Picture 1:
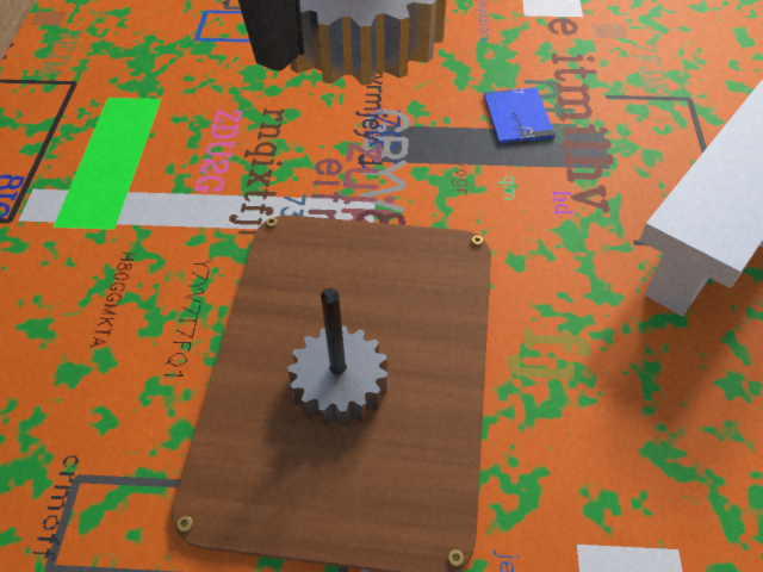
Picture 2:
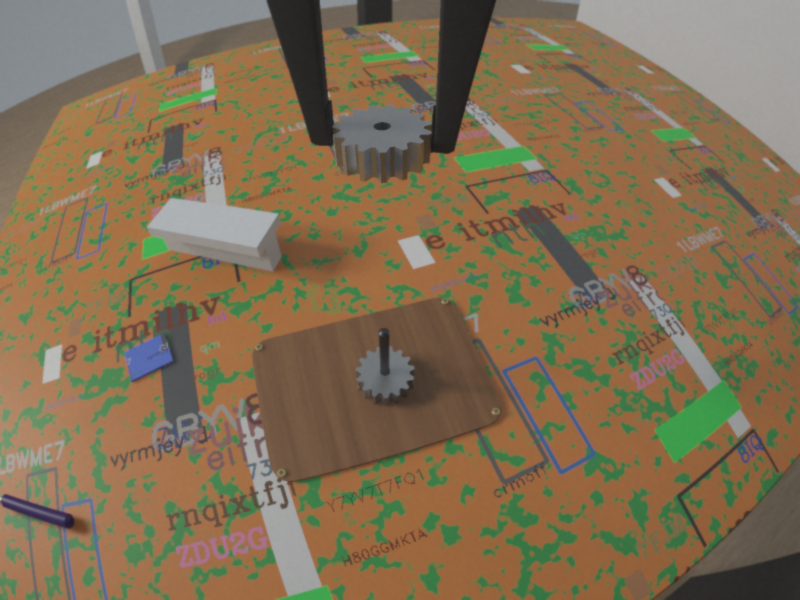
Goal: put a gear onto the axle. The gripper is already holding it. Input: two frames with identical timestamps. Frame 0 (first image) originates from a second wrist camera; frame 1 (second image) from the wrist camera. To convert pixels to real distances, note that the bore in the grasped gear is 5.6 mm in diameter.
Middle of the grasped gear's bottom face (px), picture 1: (355, 30)
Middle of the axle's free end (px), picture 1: (329, 292)
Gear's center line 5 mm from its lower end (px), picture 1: (355, 4)
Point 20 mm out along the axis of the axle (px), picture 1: (324, 245)
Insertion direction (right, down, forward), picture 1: [0.01, 0.60, 0.80]
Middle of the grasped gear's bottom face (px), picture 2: (382, 155)
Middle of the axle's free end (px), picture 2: (383, 330)
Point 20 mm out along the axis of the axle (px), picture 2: (383, 304)
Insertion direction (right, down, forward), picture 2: [-0.02, 0.61, 0.79]
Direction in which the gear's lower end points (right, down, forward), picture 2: [0.00, 0.61, 0.79]
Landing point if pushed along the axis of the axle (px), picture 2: (385, 309)
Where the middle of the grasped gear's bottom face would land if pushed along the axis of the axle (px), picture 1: (368, 308)

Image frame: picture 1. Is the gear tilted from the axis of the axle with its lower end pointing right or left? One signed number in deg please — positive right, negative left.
-1

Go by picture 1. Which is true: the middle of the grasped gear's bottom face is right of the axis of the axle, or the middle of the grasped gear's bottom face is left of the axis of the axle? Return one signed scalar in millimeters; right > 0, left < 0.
+10.2

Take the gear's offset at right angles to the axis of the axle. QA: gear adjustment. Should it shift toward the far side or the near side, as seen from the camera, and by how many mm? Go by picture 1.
Far side, 6.3 mm

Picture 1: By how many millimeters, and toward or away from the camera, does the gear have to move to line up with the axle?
6.3 mm away from the camera.
